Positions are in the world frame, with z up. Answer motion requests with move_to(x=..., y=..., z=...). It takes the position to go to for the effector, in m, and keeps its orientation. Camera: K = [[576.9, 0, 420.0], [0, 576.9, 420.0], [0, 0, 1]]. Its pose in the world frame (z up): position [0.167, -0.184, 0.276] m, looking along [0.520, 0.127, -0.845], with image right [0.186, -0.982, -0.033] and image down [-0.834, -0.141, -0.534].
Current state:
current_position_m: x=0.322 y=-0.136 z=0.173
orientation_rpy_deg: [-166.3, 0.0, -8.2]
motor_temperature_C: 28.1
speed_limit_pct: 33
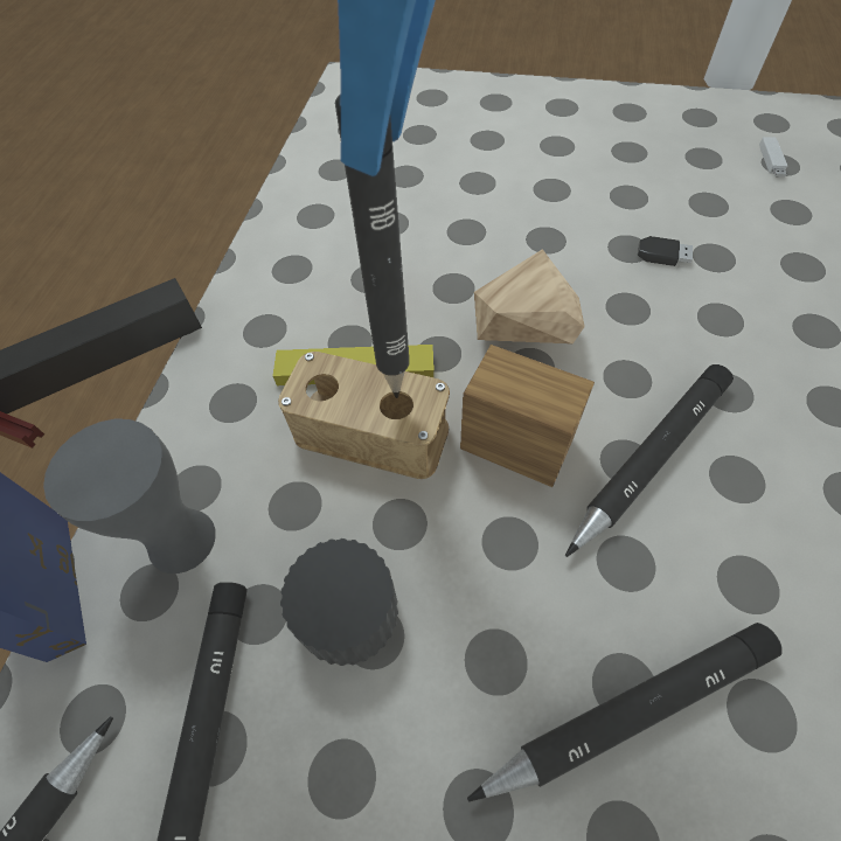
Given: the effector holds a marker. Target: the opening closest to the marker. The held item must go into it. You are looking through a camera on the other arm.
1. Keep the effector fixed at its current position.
move_to(x=0.322, y=-0.136, z=0.173)
